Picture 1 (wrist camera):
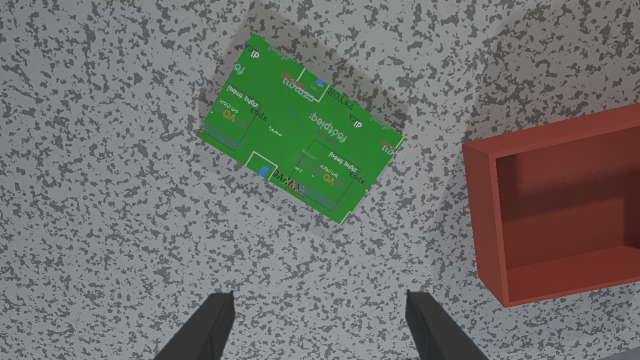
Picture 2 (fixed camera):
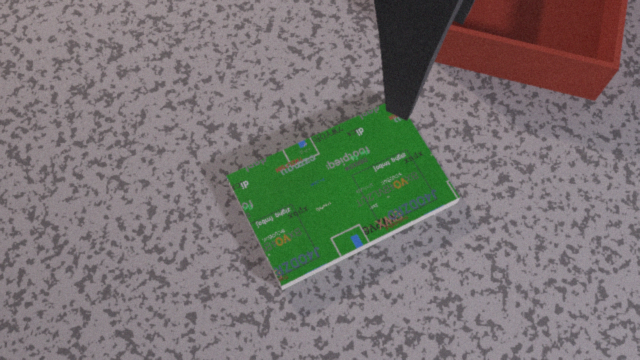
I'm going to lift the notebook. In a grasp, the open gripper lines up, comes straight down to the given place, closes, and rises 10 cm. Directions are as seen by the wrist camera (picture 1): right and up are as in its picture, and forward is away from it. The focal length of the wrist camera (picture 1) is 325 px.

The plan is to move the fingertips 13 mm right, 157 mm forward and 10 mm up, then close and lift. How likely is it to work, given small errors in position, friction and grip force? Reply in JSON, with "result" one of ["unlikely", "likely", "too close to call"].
{"result": "unlikely"}

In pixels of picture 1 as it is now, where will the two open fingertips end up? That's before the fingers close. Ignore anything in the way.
(303, 214) and (369, 214)

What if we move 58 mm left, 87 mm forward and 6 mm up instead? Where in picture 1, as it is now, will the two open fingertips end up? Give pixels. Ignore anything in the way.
(172, 235) and (263, 235)

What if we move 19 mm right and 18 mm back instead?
(291, 331) and (499, 330)

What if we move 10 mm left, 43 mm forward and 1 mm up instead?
(236, 263) and (355, 262)

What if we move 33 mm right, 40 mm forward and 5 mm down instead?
(336, 280) and (458, 280)

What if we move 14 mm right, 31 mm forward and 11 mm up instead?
(289, 246) and (420, 246)

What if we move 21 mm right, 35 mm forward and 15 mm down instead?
(306, 308) and (433, 307)

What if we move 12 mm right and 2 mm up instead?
(273, 298) and (444, 298)
